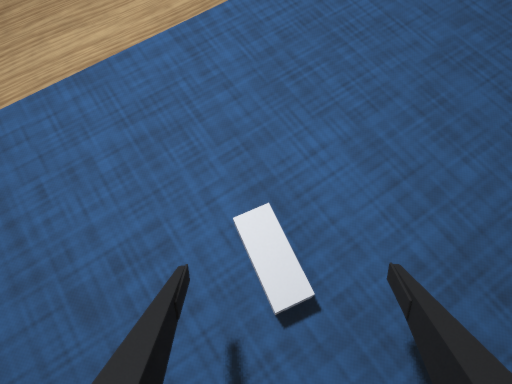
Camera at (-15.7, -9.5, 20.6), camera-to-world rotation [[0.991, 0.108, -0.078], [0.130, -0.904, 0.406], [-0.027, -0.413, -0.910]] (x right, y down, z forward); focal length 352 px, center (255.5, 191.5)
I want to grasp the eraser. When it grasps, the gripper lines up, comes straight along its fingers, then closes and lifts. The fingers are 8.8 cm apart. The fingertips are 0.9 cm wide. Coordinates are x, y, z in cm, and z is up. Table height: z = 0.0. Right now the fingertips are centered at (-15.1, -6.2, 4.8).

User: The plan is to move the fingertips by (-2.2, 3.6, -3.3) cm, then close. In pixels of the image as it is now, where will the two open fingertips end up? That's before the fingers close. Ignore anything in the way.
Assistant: (176, 216) and (329, 214)

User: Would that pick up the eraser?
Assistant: No.

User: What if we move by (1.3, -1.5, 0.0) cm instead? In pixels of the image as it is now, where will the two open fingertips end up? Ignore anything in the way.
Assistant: (211, 312) and (419, 310)

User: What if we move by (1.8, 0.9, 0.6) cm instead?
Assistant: (230, 253) and (434, 251)

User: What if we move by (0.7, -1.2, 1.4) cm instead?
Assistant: (192, 296) and (417, 294)

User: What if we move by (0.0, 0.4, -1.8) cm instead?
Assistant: (198, 270) and (376, 269)

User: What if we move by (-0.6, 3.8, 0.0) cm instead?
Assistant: (194, 193) and (374, 190)
